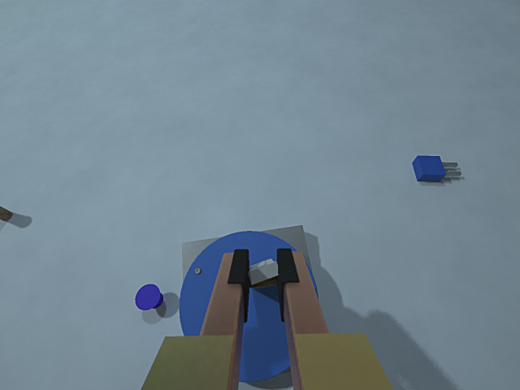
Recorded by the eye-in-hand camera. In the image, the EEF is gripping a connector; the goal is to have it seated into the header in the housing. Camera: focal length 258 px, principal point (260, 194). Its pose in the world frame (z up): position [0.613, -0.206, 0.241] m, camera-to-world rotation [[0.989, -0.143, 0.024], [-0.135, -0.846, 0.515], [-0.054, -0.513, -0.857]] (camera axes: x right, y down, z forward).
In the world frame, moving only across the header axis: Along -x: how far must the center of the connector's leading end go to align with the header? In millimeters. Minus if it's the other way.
-0.1
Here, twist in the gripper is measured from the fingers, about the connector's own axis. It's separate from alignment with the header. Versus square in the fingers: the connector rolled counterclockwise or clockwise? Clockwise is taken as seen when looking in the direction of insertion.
counterclockwise
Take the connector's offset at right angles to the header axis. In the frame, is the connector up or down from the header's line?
It's up from the line in the frame.
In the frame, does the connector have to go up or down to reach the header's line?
It has to go down in the frame.
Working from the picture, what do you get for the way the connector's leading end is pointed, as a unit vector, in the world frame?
[-0.05, 0.40, -0.91]
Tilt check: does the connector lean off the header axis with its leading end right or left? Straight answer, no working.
left
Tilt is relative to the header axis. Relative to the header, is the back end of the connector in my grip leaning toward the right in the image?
Yes
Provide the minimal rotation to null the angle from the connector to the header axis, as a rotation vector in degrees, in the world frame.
[-14, -3, 0]
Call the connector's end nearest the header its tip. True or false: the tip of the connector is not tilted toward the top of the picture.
False
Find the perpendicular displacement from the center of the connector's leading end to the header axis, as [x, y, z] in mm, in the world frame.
[0.1, -4.9, -0.9]
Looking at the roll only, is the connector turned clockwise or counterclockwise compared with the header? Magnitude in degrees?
11.3° counterclockwise
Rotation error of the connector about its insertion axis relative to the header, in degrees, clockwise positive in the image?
-11.3
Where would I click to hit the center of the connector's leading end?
(261, 267)
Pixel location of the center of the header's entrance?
(263, 275)
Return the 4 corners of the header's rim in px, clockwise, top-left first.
(249, 271), (274, 267), (276, 279), (251, 283)
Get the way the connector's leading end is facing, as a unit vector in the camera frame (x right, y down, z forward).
[-0.05, 0.13, 0.99]
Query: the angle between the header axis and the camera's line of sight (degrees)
3.7
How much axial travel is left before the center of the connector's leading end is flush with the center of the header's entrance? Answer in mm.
Can't tell exactly when looking along the axis: probably 0 to 10 mm. A look from the side would settle it.
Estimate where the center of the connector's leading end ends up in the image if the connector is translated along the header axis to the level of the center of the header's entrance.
(261, 267)
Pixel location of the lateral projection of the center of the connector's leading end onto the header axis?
(263, 275)
